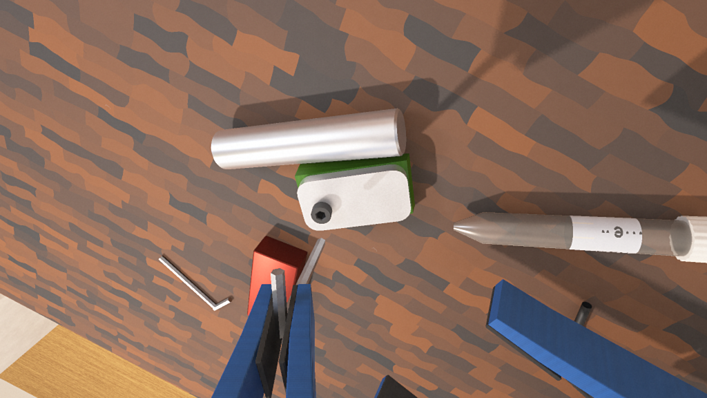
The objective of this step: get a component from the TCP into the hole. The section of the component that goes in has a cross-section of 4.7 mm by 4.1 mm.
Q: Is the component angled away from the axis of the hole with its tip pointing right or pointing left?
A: Right
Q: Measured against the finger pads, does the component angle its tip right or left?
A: Right
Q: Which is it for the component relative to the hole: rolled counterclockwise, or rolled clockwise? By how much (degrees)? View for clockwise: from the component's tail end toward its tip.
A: Can't tell exactly from this view: probably between 16 degrees clockwise and 17 degrees counterclockwise. I'd look again from closer, or from another side.
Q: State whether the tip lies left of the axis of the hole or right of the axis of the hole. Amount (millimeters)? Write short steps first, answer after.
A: Tip at (321, 241), hole at (320, 215)
Gap along the axis ≈ 15.5 mm
Pushed straight in, it lands at (325, 225)
Its miss has a component of 6.2 px right
Scale that way ≈ 1.78 px/mm
Offset = 6.2 / 1.78 = 3.5 mm
=> Right, 3.5 mm
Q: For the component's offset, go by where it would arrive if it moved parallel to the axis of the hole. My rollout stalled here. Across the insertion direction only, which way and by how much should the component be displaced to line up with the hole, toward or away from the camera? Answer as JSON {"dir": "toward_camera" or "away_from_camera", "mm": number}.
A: {"dir": "toward_camera", "mm": 5.5}
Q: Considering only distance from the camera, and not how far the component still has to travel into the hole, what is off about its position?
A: It is too far from the camera
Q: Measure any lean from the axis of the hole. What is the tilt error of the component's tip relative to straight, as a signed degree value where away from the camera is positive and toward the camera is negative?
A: +8°
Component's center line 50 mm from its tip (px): (295, 299)
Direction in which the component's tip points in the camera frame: [0.12, -0.35, 0.93]
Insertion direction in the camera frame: [0.04, -0.50, 0.87]
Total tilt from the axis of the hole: 10 degrees
